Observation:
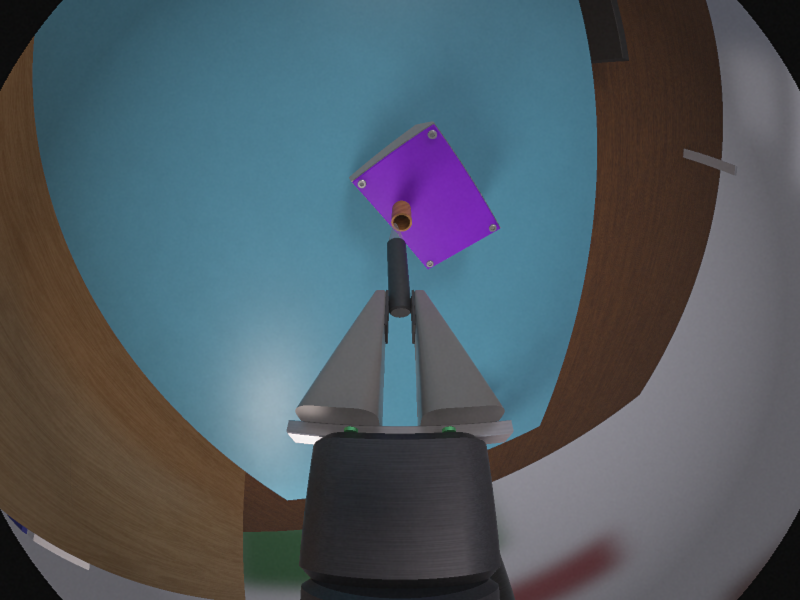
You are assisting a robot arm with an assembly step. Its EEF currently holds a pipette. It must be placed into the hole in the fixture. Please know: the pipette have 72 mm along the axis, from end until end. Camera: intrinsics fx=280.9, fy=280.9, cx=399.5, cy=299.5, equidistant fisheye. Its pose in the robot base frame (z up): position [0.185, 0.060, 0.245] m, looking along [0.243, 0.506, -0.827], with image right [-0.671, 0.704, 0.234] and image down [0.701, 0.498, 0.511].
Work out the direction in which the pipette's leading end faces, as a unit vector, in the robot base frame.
[-0.43, -0.19, -0.88]
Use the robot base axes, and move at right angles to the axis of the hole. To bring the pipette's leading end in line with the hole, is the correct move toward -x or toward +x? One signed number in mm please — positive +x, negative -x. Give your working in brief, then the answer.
Move to the right ≈ 4.6 mm, along [-0.66, 0.71, 0.23]
Move further from the camera ≈ -1.2 mm, along [0.69, 0.70, -0.18]
x: 4.6 × -0.66 + -1.2 × 0.69 = -3.9 mm
Answer: -3.9
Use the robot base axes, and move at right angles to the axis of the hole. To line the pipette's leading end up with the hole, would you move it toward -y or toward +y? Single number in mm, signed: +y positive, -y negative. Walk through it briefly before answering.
Move to the right ≈ 4.6 mm, along [-0.66, 0.71, 0.23]
Move further from the camera ≈ -1.2 mm, along [0.69, 0.70, -0.18]
y: 4.6 × 0.71 + -1.2 × 0.7 = 2.4 mm
Answer: 2.4
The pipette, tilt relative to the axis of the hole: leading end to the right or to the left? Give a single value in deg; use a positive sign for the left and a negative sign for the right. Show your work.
Leading end at (395, 224)
50 mm back along its center line: (398, 281)
If it were straight, that would be at (393, 264)
The difference has a component of 4.9 px to the right
At about 1.74 px/mm, that's 4.9 / 1.74 = 2.8 mm
Its back end leans asin(2.8 / 50) = 3° that way, so its leading end points to the left
Answer: 3
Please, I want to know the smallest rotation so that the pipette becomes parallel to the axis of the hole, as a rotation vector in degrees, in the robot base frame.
[13, -9, -4]
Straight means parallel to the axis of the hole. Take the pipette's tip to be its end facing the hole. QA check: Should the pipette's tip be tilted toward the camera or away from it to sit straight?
The tip should be tilted 16° away from the camera.
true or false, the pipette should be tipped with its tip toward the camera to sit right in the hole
false
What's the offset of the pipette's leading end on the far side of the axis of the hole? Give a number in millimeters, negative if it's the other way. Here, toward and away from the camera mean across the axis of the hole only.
1.2
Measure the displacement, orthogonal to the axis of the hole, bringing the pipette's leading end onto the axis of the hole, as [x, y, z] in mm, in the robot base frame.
[-3.8, 2.5, 1.3]
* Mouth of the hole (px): (401, 222)
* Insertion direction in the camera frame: [0.00, -0.67, 0.74]
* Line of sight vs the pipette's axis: 42°
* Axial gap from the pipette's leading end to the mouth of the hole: 0.5 mm
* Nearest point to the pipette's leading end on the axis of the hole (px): (401, 222)
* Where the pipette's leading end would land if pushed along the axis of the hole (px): (395, 223)
